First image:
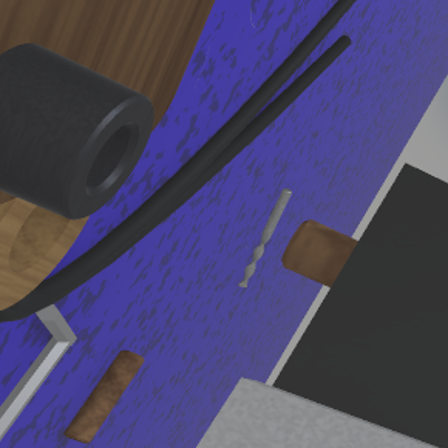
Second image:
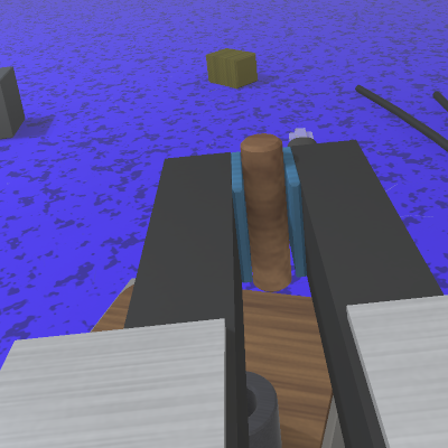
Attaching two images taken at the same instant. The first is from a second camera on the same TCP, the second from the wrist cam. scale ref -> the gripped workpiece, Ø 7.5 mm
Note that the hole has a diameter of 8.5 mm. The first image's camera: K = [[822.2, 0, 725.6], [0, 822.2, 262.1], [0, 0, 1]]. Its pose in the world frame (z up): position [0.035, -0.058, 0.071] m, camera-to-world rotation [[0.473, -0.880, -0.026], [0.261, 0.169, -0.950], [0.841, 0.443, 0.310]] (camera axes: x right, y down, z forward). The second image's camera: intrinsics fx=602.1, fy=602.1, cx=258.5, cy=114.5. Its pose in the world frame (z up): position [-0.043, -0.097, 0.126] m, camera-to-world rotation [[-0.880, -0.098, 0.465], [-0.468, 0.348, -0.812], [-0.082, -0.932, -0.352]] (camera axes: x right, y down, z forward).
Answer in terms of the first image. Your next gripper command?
Move the gripped workpiece 13.4 mm nearer to the camera. Then guide it straight in.

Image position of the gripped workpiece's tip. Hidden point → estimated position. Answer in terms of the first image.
(293,241)

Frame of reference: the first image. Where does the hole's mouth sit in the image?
(113,158)

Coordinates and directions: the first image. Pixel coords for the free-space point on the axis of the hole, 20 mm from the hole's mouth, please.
(286,236)

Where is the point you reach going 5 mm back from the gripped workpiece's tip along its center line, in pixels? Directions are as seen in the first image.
(328,257)

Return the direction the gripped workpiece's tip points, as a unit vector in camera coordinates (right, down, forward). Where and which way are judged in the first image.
[-0.84, -0.45, -0.31]

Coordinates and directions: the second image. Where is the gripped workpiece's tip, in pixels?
(272,282)

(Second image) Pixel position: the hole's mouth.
(234,401)

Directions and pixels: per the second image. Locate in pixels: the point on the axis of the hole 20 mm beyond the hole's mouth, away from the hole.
(223,315)

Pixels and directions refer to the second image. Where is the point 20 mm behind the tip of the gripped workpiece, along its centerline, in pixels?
(265,190)

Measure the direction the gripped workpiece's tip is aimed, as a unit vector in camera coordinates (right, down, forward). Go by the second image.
[0.08, 0.93, 0.35]

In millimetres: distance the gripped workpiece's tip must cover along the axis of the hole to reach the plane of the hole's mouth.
19.1 mm

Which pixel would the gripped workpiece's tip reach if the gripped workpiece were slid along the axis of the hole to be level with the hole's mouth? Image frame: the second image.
(279,359)

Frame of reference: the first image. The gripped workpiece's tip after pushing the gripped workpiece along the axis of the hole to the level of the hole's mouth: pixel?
(146,175)
